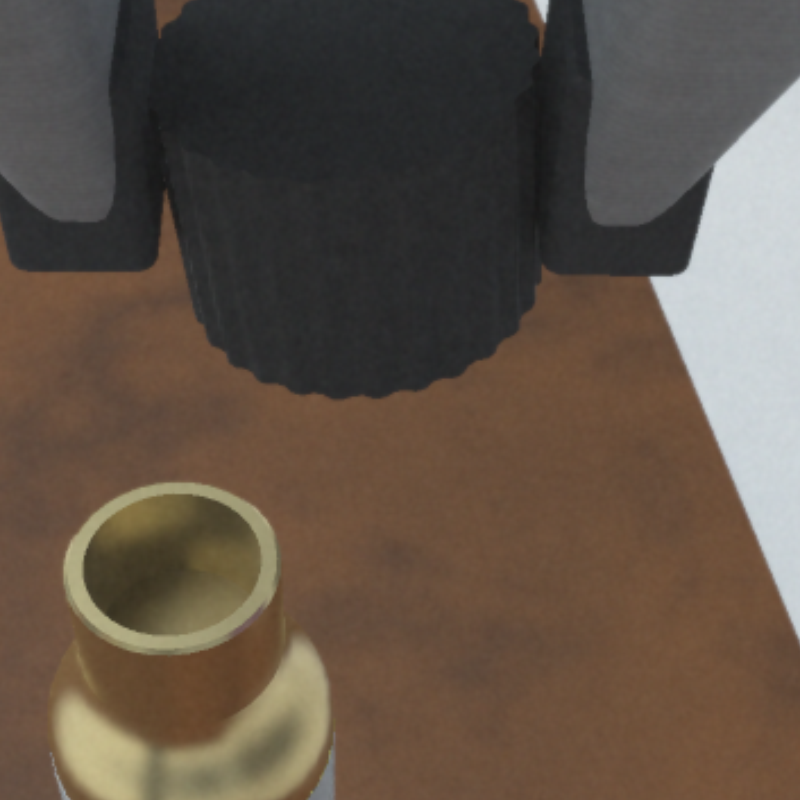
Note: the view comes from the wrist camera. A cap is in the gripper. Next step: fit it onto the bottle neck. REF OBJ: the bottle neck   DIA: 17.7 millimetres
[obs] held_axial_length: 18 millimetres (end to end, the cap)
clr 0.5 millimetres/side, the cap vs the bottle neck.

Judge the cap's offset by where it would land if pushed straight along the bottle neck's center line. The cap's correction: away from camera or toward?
Toward the camera.

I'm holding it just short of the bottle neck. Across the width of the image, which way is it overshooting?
To the right.

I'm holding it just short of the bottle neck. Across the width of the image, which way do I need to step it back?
To the left.

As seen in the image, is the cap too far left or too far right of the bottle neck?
Too far right

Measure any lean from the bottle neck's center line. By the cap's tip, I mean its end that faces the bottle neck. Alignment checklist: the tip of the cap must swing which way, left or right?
left
